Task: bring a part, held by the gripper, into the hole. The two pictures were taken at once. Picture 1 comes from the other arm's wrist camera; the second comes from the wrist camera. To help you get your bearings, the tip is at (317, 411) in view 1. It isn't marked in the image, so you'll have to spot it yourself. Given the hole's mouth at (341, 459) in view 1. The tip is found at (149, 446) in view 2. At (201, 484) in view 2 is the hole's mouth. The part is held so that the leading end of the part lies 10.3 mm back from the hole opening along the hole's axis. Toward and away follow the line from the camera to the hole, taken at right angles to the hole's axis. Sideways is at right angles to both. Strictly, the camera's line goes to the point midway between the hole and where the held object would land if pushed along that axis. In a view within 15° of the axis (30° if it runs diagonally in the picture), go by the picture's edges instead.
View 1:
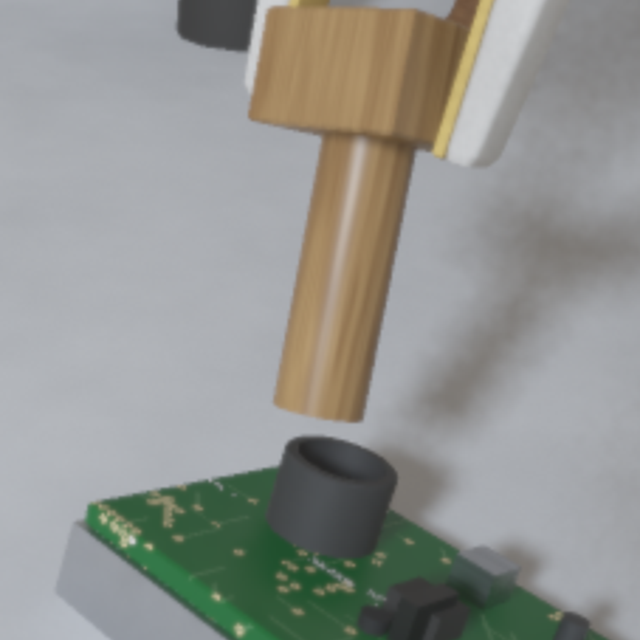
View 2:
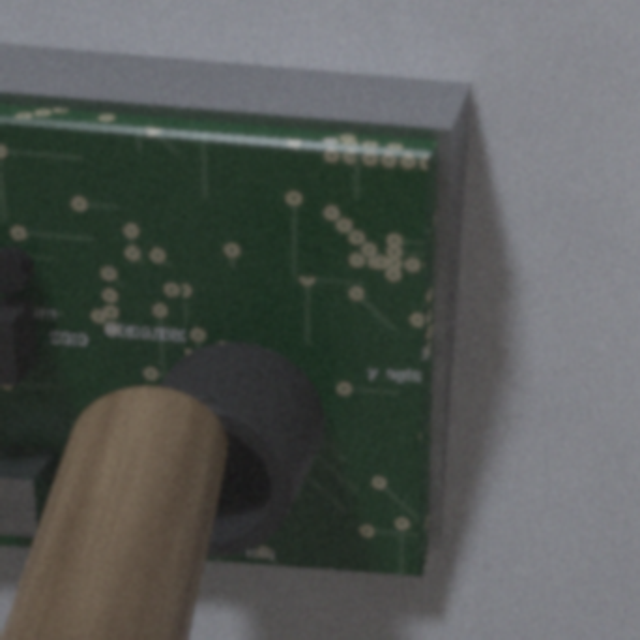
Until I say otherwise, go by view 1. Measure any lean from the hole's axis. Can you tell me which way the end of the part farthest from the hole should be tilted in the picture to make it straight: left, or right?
Right
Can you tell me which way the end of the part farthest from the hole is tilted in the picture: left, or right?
Left
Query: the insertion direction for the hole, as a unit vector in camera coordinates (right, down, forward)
[-0.20, 0.92, 0.34]
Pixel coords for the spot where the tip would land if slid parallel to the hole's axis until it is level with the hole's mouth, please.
(300, 471)
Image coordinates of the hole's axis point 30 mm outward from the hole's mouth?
(395, 284)
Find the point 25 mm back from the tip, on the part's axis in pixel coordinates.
(348, 248)
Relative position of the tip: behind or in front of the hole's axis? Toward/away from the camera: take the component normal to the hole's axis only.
in front
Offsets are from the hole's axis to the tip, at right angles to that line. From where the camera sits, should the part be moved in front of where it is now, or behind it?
behind
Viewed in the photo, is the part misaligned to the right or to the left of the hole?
Left
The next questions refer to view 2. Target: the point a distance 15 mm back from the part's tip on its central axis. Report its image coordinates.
(117, 563)
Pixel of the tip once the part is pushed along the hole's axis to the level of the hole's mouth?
(188, 387)
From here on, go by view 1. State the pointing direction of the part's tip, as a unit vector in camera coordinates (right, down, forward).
[-0.16, 0.98, 0.14]
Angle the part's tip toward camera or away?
away
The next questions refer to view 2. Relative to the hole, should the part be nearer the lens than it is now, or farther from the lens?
Farther
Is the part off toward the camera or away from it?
toward
